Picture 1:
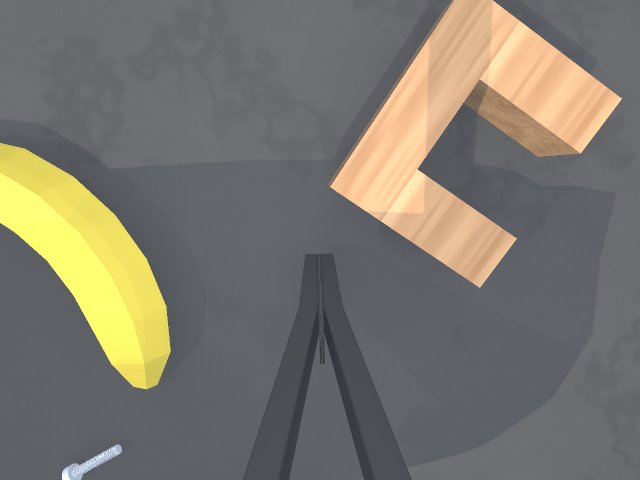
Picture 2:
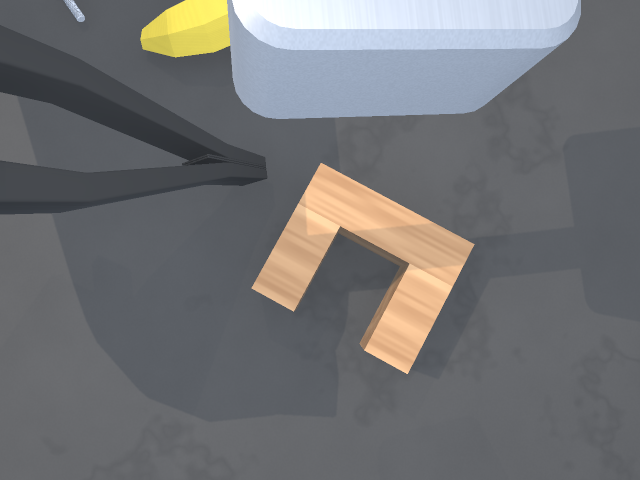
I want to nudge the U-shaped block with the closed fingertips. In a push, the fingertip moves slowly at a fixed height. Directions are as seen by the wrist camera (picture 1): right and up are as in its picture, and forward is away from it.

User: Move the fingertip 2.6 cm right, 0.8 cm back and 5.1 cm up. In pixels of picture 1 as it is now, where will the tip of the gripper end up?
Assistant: (394, 125)

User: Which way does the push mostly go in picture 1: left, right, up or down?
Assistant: up

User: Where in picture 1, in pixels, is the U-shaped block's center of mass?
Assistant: (449, 139)

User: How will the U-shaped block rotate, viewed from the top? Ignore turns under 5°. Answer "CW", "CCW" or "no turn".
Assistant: CW
